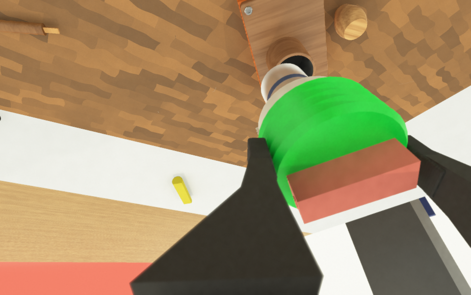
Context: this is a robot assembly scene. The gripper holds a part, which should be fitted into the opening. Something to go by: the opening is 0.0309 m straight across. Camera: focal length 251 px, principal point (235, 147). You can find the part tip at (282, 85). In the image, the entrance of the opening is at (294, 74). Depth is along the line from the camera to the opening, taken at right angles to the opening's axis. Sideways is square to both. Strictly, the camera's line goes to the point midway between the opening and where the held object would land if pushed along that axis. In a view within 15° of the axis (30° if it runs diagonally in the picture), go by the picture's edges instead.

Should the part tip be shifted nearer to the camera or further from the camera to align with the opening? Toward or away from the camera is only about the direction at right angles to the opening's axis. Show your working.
Tip at (282, 85), opening at (294, 74)
Gap along the axis ≈ 33.6 mm
Pushed straight in, it lands at (273, 63)
Its miss has a component of 19.9 px nearer to the camera
Scale that way ≈ 1.12 px/mm
Offset = 19.9 / 1.12 = 17.8 mm
Answer: further
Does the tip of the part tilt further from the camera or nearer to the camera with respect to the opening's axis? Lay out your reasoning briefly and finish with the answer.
If it were straight, the part would be seen about 33° from end-on
It's seen about 29° from end-on
Its rear end leans 33 - 29 = 4° nearer to the camera, so its tip points further from the camera
Answer: further
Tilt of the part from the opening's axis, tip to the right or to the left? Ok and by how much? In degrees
left, 6°
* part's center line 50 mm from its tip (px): (309, 123)
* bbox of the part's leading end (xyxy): [261, 63, 303, 104]
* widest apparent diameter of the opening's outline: 41 px
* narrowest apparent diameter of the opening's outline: 33 px
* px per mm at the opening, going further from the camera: 1.1
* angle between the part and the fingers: 9°
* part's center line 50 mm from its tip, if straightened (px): (303, 132)
